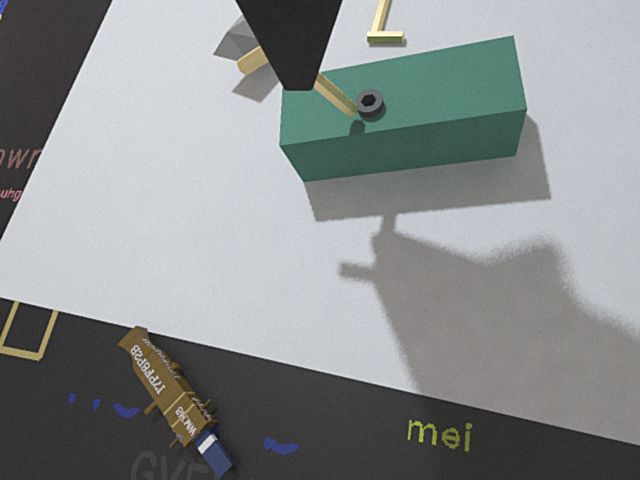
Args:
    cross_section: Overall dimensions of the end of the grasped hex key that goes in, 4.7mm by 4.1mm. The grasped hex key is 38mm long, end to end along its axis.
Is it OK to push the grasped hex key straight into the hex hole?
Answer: Not yet. Tilt the grasped hex key's top 22° right, pivoting on its tip. Move the grasped hex key 6 mm right and 3 mm away from the camera. Then push it straight in.
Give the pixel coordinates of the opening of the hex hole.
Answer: (368, 100)
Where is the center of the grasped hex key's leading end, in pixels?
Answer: (352, 110)
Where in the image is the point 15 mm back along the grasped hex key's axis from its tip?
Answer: (324, 86)
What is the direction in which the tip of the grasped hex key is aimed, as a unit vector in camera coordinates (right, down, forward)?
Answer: [0.61, 0.24, 0.76]
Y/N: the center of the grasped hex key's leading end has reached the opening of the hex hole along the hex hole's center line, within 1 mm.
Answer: yes
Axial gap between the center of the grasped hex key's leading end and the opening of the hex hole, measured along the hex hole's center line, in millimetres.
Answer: 1 mm
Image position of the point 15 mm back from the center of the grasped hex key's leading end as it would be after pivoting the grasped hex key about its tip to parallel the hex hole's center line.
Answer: (342, 78)
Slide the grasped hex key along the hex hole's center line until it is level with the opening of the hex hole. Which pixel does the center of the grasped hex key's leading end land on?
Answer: (353, 112)
